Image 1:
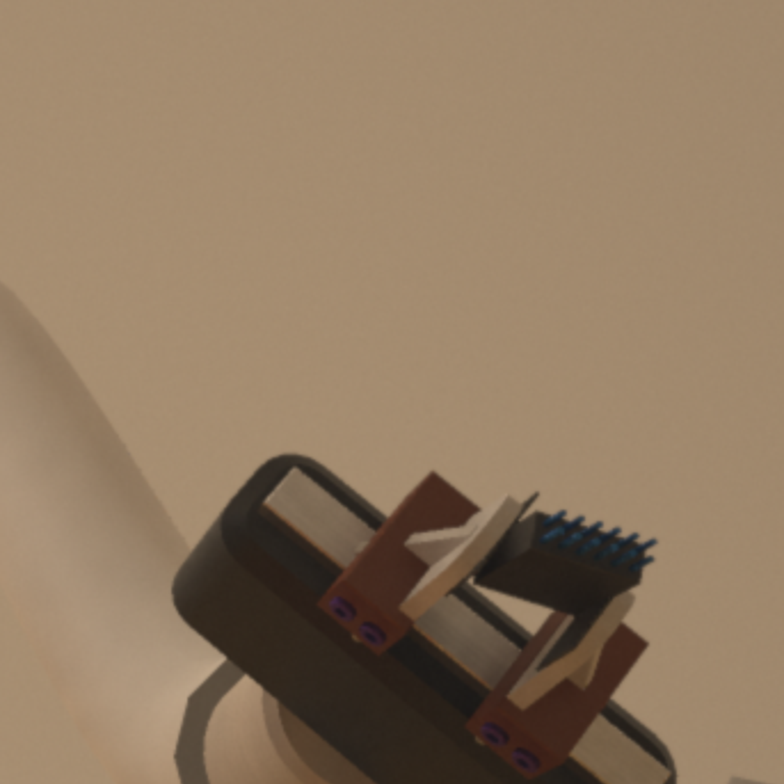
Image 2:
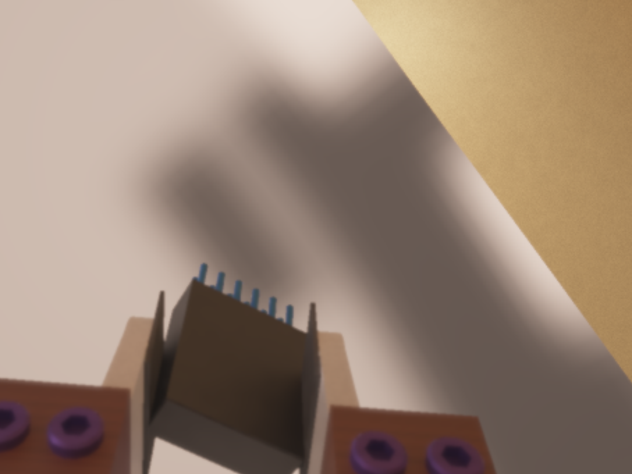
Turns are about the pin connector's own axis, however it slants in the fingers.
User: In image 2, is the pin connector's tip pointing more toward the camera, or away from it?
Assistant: Away
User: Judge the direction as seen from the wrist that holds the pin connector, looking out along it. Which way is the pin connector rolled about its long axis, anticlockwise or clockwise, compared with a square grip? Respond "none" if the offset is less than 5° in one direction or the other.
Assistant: Clockwise
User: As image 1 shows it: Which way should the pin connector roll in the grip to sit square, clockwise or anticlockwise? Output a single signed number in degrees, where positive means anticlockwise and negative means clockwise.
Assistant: -25
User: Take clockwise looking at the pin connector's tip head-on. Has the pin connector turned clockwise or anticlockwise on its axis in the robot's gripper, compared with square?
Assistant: Anticlockwise
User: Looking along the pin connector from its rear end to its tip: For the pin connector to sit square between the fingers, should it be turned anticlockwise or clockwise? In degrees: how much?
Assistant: 25° anticlockwise
